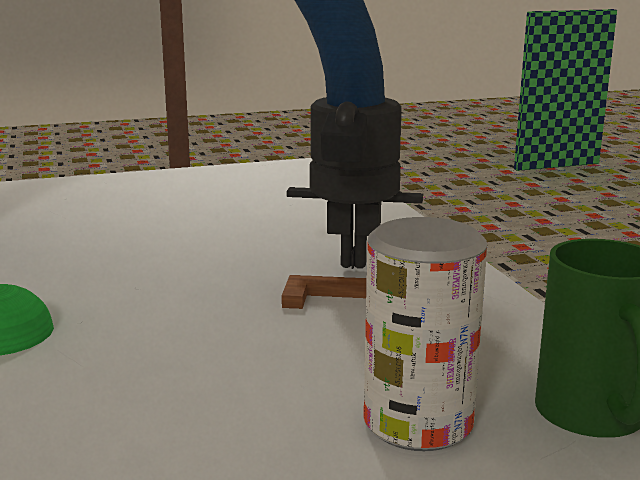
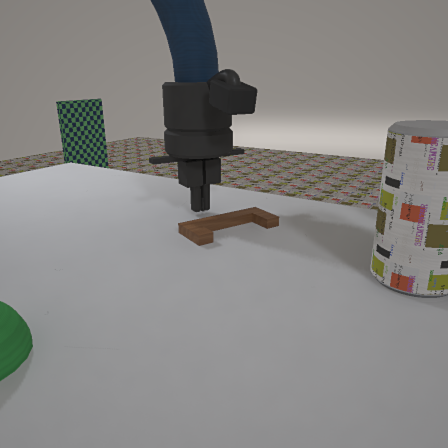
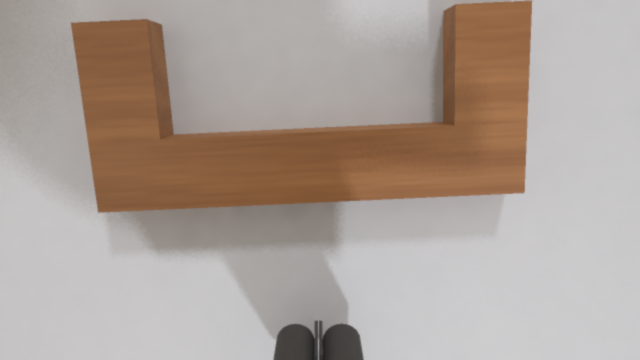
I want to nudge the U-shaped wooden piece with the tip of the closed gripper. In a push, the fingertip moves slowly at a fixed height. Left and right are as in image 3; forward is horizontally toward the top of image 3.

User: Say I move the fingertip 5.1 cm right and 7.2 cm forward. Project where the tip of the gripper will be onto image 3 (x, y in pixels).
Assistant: (534, 65)

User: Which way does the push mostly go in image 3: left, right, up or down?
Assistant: up

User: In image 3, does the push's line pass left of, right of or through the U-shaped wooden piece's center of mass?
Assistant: Right of it

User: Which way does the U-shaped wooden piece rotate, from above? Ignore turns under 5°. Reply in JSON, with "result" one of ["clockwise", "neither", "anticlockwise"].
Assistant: {"result": "anticlockwise"}

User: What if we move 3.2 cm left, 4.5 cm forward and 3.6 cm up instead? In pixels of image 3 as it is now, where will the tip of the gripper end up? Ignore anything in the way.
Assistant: (135, 221)
